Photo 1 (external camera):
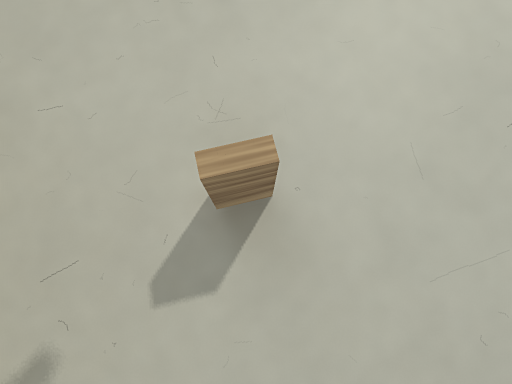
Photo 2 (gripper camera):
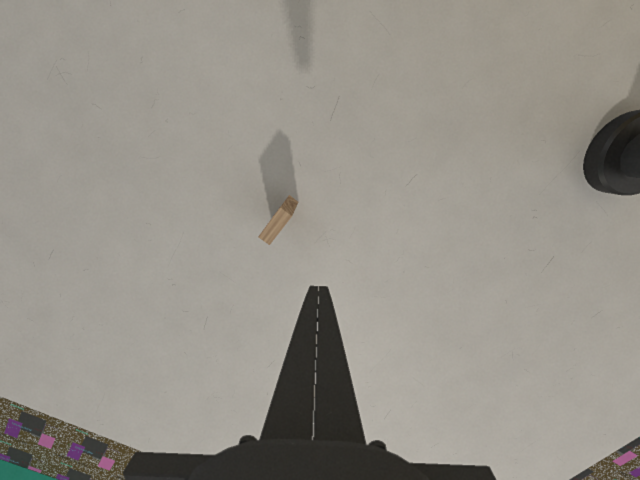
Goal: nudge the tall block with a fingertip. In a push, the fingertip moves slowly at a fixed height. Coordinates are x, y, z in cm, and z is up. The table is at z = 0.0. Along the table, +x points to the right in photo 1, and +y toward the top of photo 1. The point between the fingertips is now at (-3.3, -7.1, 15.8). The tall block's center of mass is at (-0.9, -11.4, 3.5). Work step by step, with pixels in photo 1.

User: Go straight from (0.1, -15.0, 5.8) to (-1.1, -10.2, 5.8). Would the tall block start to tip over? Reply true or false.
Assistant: Center of mass: (240, 178)
Path: (256, 232) to (234, 142)
The push is 5.8 cm up, and the edge of the base is 0.7 cm past the center of mass.
Tipping takes table friction over about 0.1, and most tables have more.
Answer: true
